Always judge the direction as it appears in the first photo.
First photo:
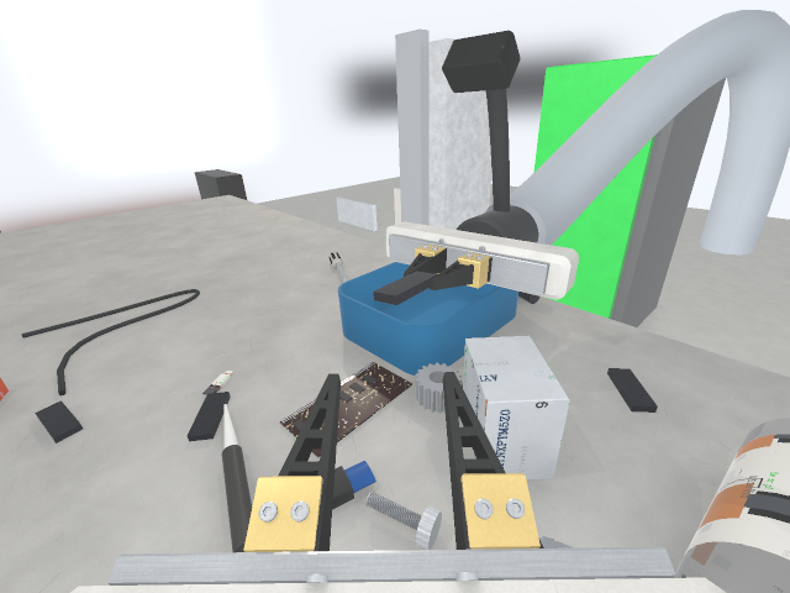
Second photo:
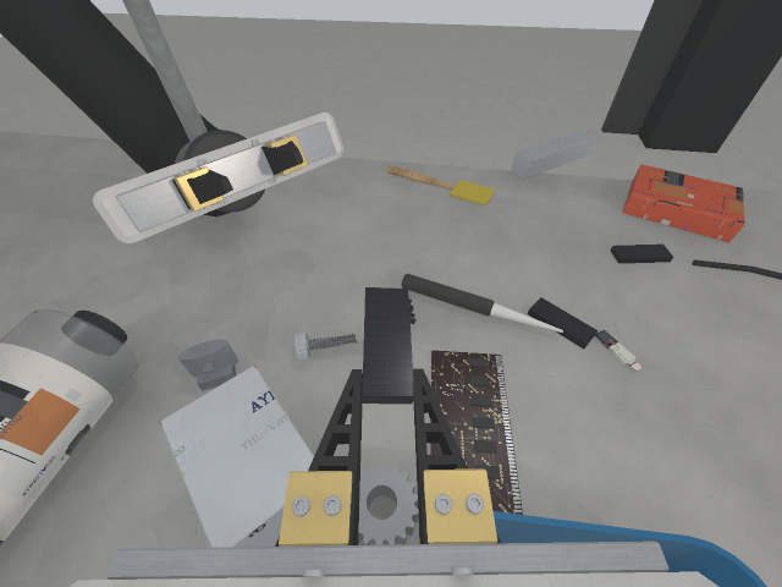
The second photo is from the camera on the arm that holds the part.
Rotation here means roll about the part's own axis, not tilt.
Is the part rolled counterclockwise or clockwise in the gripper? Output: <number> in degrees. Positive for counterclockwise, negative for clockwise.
+5

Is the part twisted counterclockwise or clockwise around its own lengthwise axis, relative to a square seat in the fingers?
Counterclockwise
